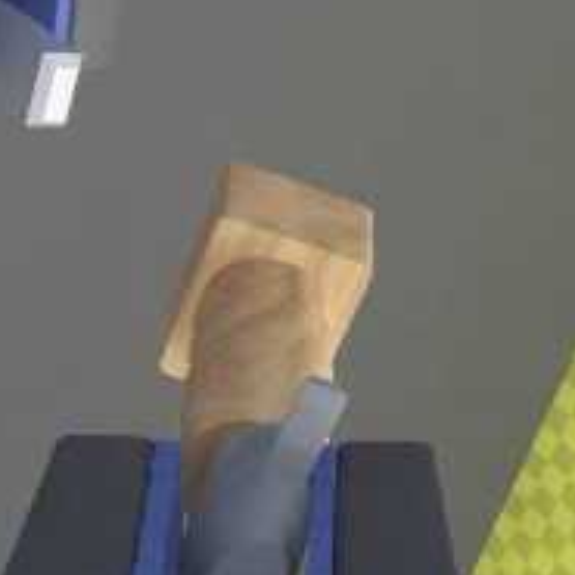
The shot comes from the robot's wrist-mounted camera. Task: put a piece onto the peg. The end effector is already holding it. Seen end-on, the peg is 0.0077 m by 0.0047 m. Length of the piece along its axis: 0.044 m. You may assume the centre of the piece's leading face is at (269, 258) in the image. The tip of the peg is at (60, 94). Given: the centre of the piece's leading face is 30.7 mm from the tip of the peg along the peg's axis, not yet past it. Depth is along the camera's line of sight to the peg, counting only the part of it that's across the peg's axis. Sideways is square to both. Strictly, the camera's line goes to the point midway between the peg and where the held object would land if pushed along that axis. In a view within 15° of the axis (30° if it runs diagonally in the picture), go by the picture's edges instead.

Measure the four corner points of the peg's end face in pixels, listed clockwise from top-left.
(56, 68), (77, 68), (64, 120), (43, 120)
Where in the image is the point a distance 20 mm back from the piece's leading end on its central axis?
(257, 389)
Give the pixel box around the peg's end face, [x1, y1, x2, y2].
[43, 68, 77, 120]
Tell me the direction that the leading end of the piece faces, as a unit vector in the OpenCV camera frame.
[-0.01, -0.55, 0.84]
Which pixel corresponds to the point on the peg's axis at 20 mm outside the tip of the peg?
(183, 182)
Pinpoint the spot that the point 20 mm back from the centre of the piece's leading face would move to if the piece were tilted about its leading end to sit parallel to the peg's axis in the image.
(422, 369)
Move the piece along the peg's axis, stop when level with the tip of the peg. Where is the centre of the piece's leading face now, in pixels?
(75, 117)
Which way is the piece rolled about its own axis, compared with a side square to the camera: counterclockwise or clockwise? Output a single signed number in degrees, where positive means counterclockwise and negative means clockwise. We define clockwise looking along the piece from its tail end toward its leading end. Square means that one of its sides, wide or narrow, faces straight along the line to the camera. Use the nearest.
-15.8
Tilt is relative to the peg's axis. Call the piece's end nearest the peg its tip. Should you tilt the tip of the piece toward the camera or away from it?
toward
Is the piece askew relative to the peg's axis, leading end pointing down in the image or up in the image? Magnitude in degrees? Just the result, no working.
up, 26.4°
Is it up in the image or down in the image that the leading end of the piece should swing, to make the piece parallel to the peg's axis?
down
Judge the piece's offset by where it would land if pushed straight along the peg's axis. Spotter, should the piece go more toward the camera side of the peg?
Yes
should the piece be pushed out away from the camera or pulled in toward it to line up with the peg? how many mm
pulled in toward the camera, 3.2 mm
